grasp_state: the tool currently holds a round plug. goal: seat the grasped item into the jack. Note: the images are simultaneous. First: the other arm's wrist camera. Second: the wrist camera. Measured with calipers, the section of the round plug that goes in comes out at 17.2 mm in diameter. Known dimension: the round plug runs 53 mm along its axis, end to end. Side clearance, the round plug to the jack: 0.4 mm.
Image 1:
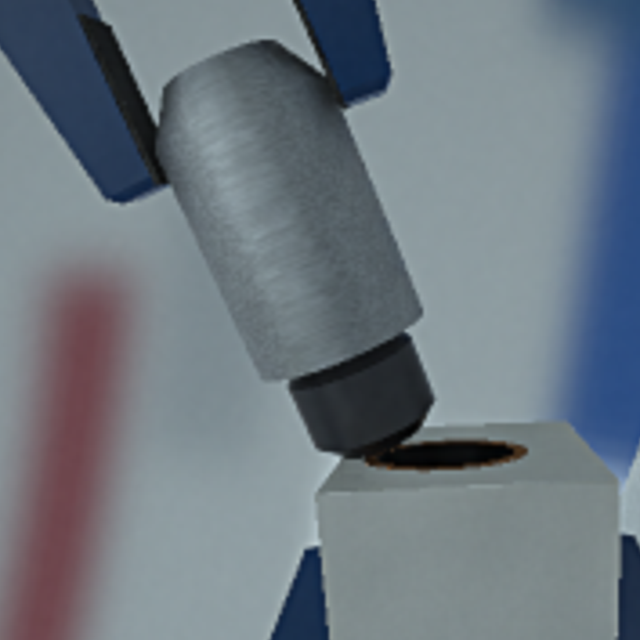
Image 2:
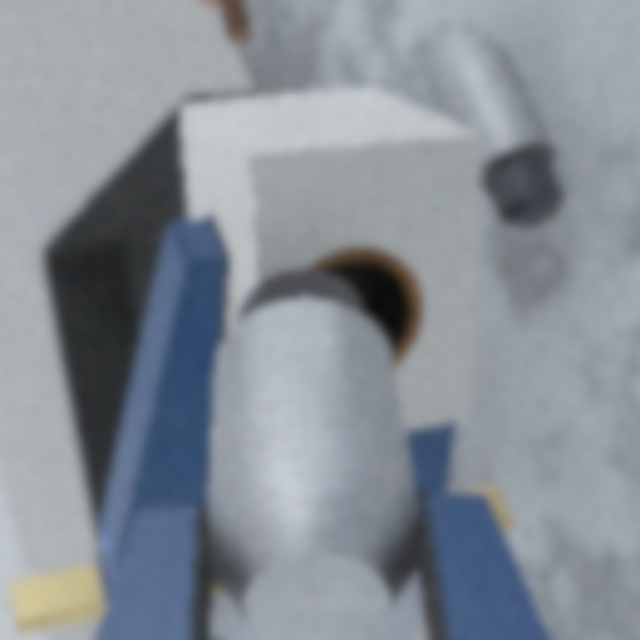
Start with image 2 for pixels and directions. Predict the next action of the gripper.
Swing the round plug's rear end 15 degrees right and 13 degrees toward the top of the picture, pivoting on its tip. Shift the round plug 9 mm right and 2 mm toward the bottom of the picture. Then slide it straight in.
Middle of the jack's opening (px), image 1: (445, 453)
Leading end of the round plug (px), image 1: (381, 436)
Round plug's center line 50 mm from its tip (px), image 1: (228, 85)
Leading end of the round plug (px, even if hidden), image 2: (300, 313)
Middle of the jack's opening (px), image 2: (354, 318)
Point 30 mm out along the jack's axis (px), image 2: (443, 407)
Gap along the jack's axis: 2 mm
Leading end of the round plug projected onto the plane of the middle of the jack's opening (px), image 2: (295, 307)
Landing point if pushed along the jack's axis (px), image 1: (382, 453)
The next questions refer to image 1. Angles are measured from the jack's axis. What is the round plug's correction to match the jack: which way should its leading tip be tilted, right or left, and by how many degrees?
Left, 17 degrees
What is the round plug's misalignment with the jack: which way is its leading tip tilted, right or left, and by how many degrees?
Right, 17 degrees
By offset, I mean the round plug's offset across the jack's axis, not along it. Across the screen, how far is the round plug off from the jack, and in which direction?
8 mm to the left
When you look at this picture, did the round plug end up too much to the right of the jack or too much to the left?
left
